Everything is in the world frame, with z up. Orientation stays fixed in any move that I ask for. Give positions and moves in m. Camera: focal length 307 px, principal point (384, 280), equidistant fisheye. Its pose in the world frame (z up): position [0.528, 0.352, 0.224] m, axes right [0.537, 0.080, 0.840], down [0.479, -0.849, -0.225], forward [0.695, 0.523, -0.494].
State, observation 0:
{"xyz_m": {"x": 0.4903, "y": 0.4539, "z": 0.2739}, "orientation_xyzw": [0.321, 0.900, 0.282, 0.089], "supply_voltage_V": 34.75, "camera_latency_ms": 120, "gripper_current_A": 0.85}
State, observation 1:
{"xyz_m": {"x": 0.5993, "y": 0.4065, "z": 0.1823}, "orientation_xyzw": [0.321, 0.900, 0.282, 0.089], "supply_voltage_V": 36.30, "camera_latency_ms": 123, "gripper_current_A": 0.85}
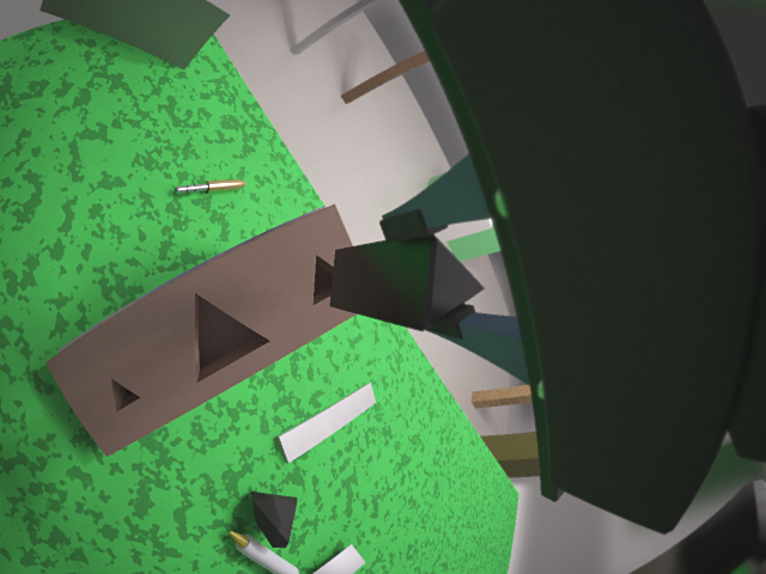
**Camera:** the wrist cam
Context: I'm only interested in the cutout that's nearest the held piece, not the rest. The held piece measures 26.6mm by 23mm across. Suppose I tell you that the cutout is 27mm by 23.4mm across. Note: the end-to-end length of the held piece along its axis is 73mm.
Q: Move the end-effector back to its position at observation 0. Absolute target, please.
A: {"x": 0.4903, "y": 0.4539, "z": 0.2739}

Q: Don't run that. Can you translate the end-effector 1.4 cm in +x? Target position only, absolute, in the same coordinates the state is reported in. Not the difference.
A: {"x": 0.6133, "y": 0.4065, "z": 0.1823}
